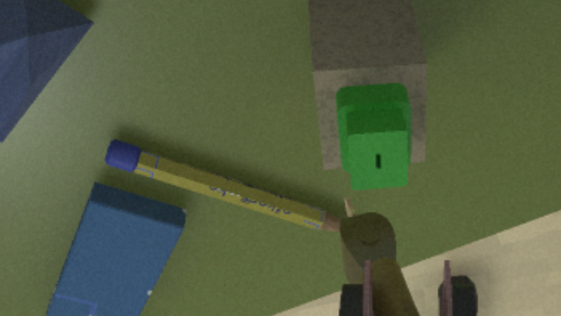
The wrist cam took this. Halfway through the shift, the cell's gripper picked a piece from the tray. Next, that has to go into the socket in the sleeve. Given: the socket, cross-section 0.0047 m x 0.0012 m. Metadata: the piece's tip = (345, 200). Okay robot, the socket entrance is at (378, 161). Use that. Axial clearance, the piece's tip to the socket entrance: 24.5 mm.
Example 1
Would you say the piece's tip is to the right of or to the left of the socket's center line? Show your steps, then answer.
Tip at (345, 200), socket at (378, 161)
Gap along the axis ≈ 24.5 mm
Pushed straight in, it lands at (338, 130)
Its miss has a component of 35.8 px to the left
Scale that way ≈ 4.1 px/mm
Offset = 35.8 / 4.1 = 8.7 mm
Answer: left
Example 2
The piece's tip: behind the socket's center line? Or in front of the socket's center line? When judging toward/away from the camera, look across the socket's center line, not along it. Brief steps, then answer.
Tip at (345, 200), socket at (378, 161)
Gap along the axis ≈ 24.5 mm
Pushed straight in, it lands at (338, 130)
Its miss has a component of 35.5 px toward the viewer
Scale that way ≈ 3.21 px/mm
Offset = 35.5 / 3.21 = 11.1 mm
Answer: in front
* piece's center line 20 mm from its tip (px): (374, 265)
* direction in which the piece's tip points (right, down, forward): [-0.34, -0.70, 0.63]
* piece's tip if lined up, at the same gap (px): (389, 231)
